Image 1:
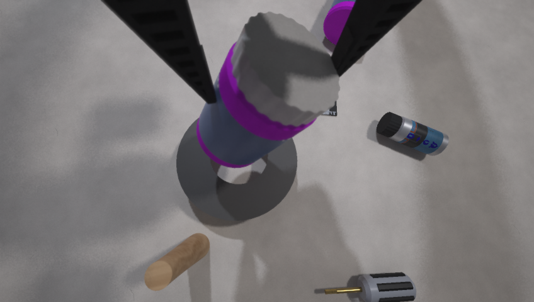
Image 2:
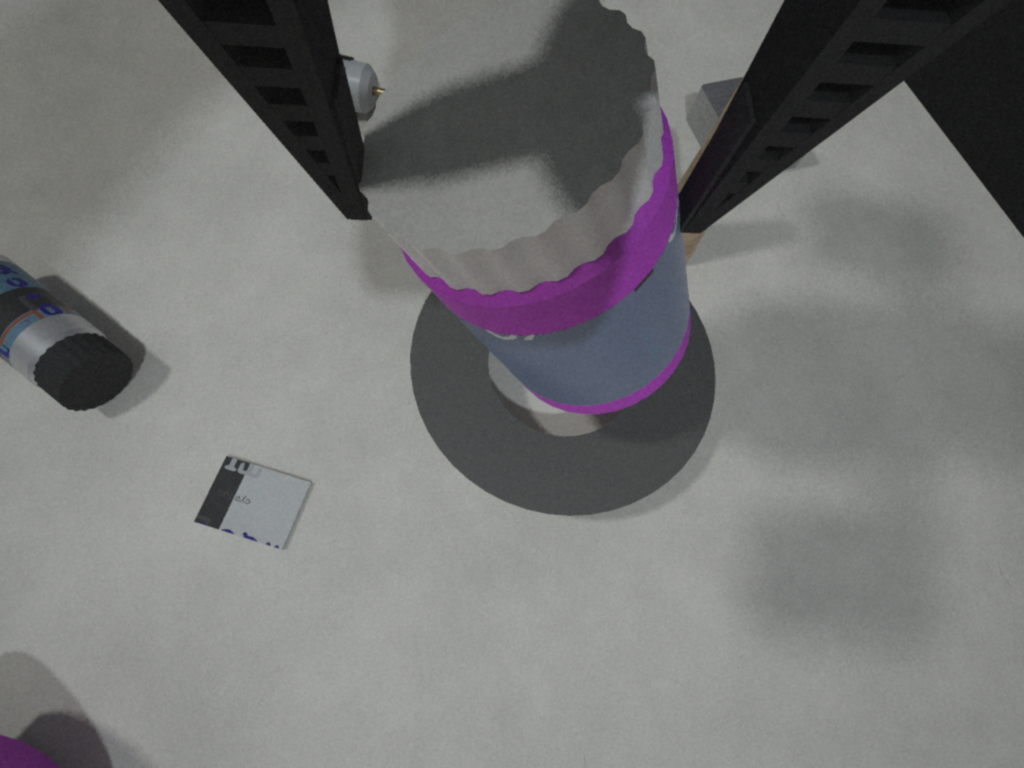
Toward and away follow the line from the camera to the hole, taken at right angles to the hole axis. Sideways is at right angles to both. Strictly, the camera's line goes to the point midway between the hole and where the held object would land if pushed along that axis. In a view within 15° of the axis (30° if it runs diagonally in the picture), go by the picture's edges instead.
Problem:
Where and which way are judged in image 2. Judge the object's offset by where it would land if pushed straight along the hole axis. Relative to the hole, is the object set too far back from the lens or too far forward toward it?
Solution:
Too far forward toward the lens, 3.9 mm.
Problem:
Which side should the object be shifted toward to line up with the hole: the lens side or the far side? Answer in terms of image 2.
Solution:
the far side
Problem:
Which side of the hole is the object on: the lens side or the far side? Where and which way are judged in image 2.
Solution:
the lens side
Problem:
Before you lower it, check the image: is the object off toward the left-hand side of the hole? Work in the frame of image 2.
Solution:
No
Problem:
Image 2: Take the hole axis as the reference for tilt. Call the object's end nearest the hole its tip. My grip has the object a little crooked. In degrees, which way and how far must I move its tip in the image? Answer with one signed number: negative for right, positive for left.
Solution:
22°
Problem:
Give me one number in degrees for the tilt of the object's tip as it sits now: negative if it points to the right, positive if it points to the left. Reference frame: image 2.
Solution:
-22°
